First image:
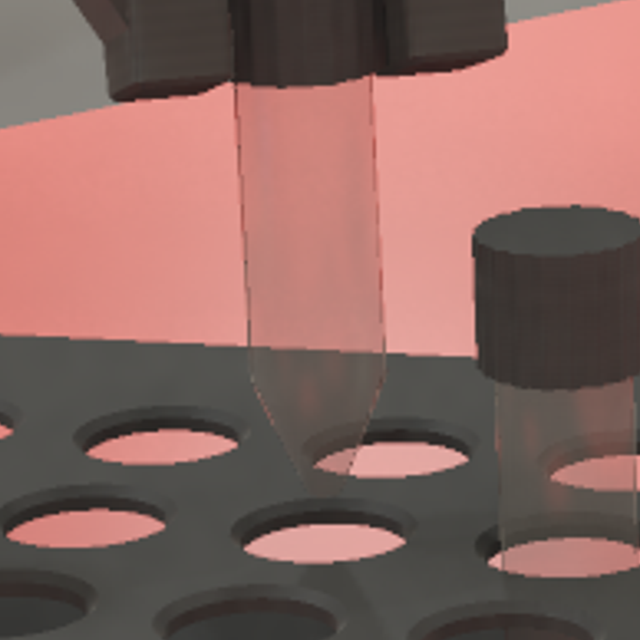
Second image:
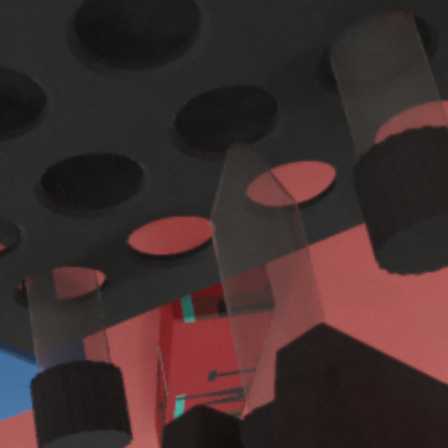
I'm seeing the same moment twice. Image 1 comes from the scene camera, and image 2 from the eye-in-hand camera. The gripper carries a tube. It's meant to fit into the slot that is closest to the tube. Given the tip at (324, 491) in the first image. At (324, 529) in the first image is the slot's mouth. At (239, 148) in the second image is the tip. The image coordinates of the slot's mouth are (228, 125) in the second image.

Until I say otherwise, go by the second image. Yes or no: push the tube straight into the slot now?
Yes. It's lined up and straight, so guide it straight in.
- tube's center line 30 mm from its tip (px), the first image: (303, 87)
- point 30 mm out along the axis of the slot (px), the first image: (305, 127)
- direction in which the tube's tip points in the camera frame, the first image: [0.05, 0.96, 0.28]
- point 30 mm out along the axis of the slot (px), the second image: (286, 369)
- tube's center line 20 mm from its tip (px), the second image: (275, 308)
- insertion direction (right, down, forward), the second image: [-0.23, -0.91, 0.35]
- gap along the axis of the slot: 3.1 mm
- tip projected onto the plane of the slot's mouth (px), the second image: (233, 126)
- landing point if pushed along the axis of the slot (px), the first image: (326, 531)
